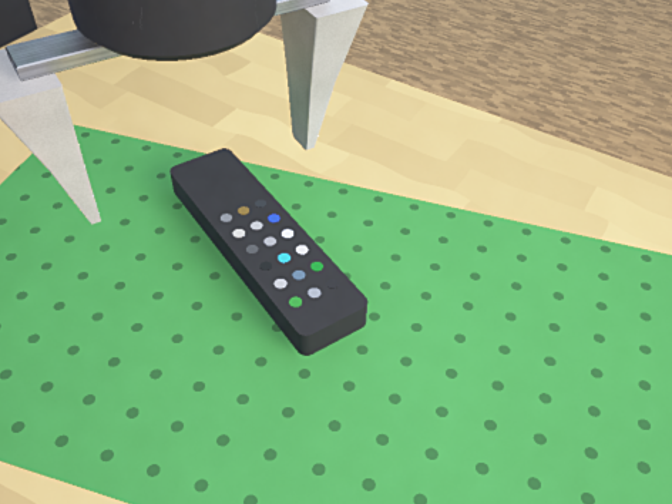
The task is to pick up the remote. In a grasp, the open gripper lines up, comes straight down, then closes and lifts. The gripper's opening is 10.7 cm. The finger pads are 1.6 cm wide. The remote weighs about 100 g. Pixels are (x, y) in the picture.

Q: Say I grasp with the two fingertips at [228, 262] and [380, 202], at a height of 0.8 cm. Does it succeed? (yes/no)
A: yes
